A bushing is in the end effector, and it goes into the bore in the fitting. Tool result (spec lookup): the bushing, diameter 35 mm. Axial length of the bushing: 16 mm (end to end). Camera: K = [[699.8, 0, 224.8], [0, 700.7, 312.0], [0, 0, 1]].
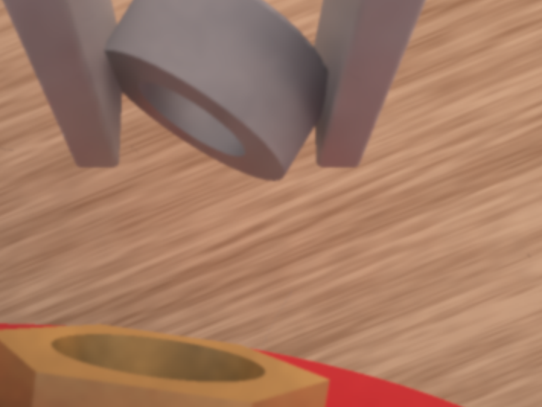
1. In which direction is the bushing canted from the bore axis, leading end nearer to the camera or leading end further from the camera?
Nearer
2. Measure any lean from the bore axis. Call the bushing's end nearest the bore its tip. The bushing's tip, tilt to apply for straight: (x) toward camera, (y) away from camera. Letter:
y
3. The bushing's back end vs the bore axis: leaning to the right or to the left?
Right
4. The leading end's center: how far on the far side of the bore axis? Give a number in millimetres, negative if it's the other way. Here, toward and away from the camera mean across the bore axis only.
-0.1
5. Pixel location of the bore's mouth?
[160, 355]
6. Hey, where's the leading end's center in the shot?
[191, 120]
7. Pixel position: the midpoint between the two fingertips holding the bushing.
[218, 111]
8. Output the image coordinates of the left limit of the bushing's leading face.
[98, 61]
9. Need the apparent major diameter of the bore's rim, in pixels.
216 px
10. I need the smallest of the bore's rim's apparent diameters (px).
39 px
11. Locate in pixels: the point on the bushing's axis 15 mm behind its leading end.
[240, 42]
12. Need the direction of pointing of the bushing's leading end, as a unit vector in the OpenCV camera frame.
[-0.52, 0.85, -0.02]
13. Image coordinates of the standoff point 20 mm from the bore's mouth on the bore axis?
[176, 237]
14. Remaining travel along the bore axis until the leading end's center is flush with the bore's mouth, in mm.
38.9 mm
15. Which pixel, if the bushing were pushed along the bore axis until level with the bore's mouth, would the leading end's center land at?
[159, 355]
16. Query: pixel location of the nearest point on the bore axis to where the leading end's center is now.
[192, 120]
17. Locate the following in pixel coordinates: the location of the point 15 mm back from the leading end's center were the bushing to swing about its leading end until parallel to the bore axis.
[205, 25]
